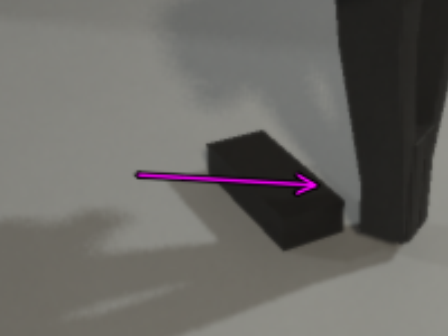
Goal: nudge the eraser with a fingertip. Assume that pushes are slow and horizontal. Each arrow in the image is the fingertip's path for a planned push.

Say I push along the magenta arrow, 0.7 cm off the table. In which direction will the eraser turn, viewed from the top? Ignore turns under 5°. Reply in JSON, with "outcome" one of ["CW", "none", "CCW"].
{"outcome": "CW"}
